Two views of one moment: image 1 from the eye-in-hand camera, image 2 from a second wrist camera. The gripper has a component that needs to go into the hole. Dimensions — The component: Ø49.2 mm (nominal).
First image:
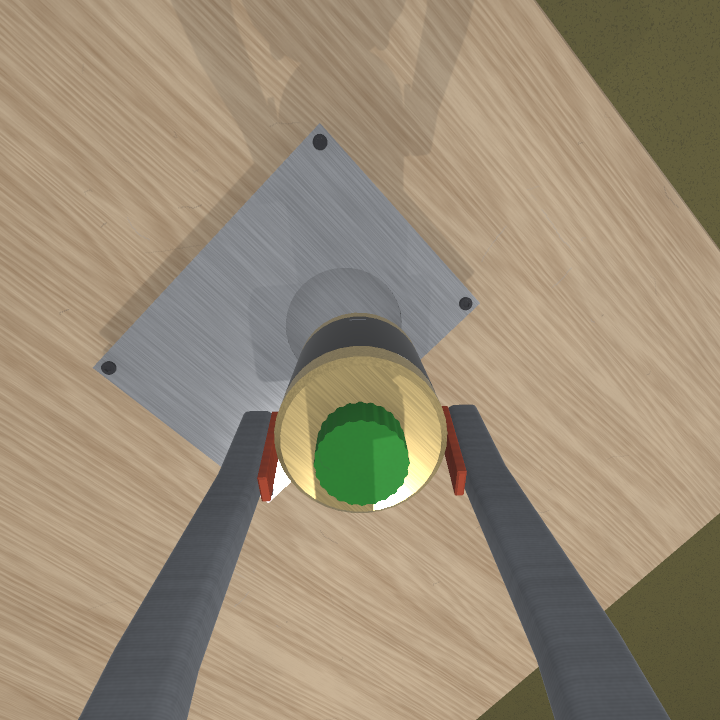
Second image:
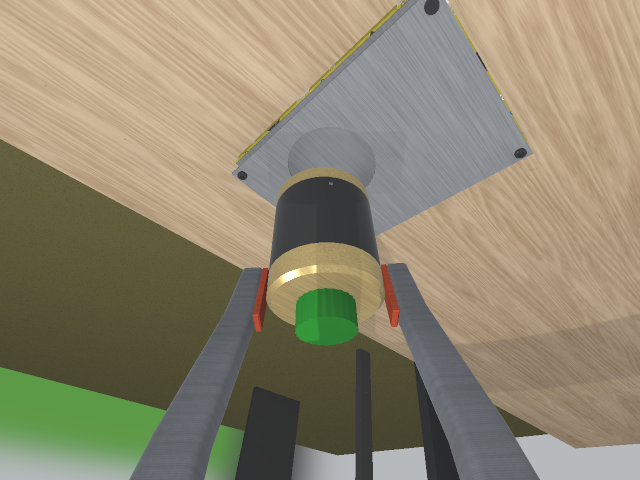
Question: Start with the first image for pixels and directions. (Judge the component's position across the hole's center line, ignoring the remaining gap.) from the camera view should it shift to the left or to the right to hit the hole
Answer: to the left
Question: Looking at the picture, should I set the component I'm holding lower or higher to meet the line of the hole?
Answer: higher
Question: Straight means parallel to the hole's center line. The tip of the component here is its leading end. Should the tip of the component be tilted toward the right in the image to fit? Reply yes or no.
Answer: no
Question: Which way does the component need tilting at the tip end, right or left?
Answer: Left
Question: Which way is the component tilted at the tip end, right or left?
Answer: Right
